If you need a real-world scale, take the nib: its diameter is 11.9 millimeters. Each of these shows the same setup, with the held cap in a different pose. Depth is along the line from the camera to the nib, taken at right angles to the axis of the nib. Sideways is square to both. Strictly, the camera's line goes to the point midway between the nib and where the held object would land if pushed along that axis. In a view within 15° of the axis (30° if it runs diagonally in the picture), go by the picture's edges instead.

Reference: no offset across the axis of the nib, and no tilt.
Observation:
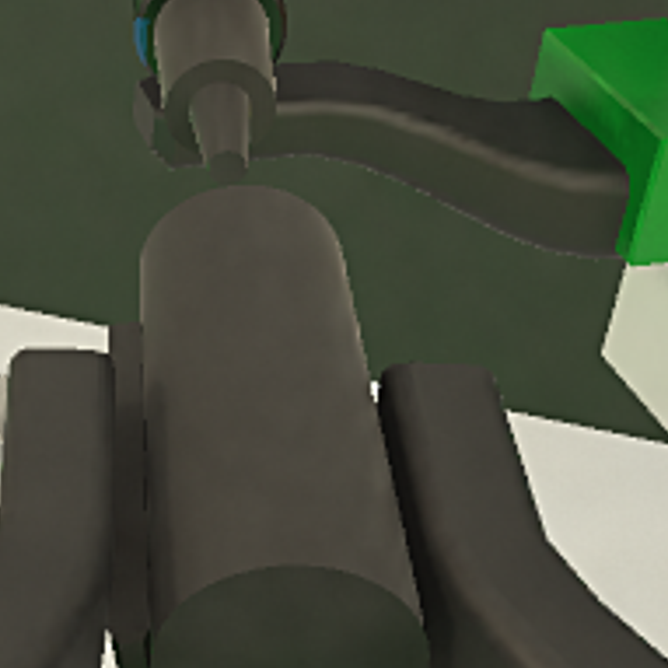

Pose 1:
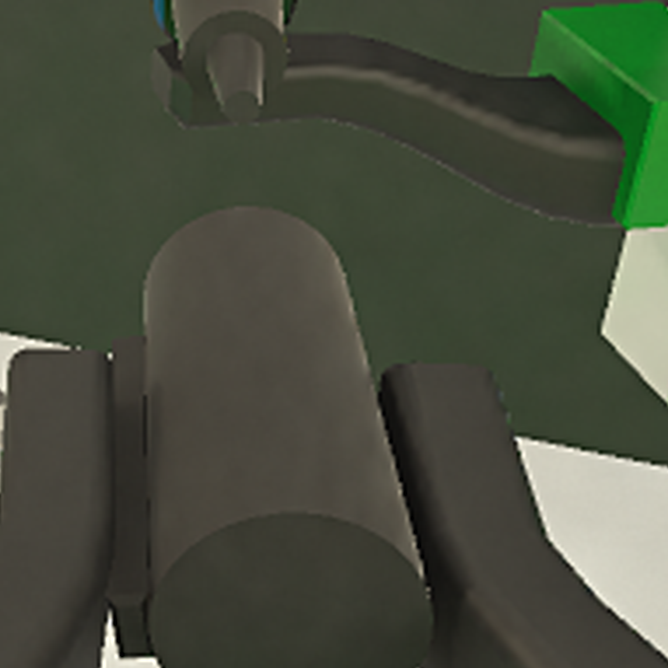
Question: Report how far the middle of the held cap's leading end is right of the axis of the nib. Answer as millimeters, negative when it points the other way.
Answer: -2
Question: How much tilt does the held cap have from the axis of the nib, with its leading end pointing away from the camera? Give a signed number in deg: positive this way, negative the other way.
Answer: +5
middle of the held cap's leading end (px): x=243, y=296
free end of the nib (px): x=242, y=107
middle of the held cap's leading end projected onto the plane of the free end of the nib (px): x=224, y=143
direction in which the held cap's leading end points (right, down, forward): [0.08, -0.46, 0.88]

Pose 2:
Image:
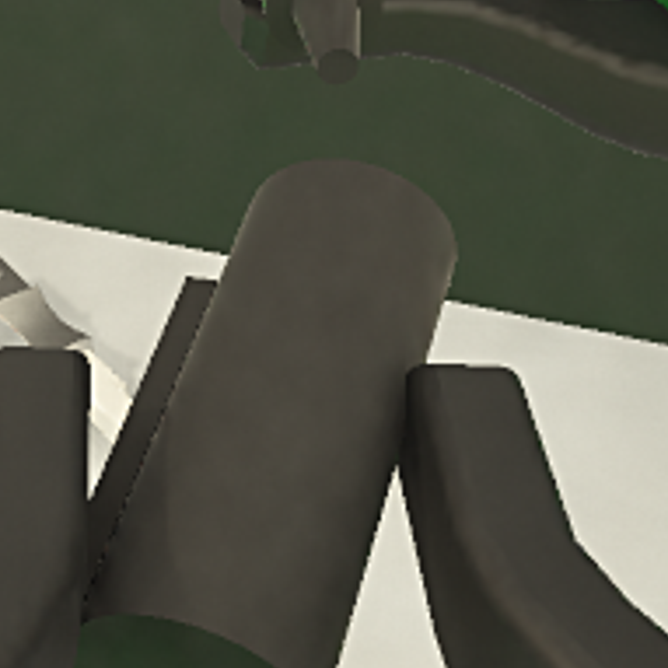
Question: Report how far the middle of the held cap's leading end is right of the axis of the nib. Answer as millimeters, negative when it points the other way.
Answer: -2
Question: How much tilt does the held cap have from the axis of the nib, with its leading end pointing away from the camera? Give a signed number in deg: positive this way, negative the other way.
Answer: -5
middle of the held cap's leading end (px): x=350, y=234
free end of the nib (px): x=337, y=66
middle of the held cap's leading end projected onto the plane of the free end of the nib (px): x=327, y=118
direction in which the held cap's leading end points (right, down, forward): [0.38, -0.71, 0.60]

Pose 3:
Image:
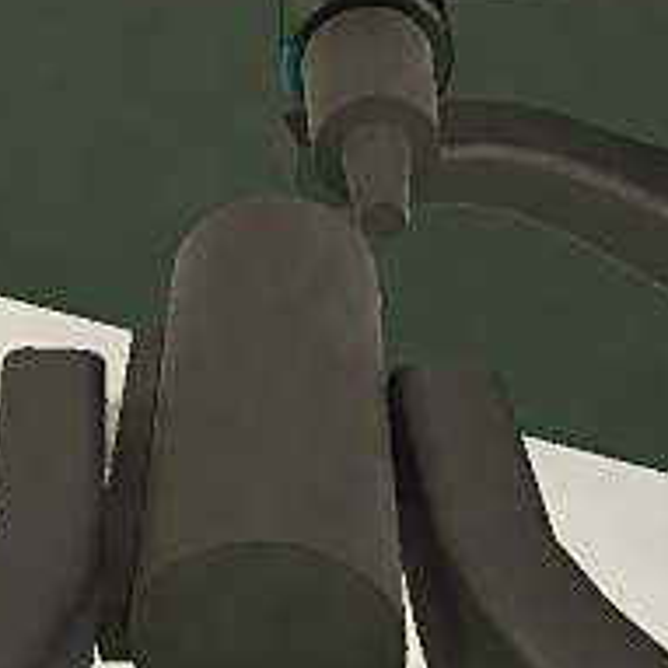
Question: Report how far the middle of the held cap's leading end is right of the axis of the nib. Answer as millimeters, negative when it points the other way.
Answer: -9
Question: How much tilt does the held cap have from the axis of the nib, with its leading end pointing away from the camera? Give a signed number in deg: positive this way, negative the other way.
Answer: +3
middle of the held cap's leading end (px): x=273, y=281
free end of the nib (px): x=383, y=220
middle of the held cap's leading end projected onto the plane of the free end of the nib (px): x=273, y=275
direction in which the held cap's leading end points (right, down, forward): [0.17, -0.52, 0.84]

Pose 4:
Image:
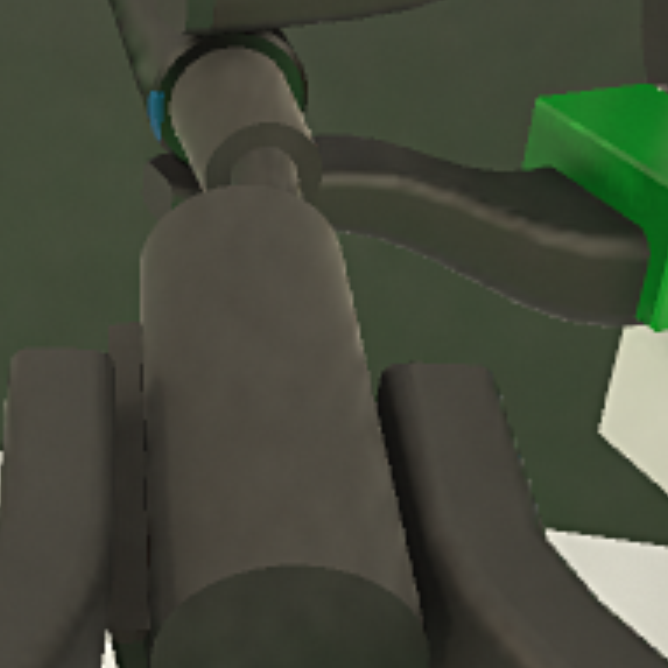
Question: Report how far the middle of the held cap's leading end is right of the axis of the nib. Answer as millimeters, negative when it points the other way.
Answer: -5
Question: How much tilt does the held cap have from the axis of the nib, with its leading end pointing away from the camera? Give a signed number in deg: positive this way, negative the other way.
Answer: -2
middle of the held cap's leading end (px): x=239, y=269
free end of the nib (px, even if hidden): x=289, y=234
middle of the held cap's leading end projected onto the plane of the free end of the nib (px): x=231, y=246
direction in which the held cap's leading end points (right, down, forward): [0.07, -0.57, 0.82]
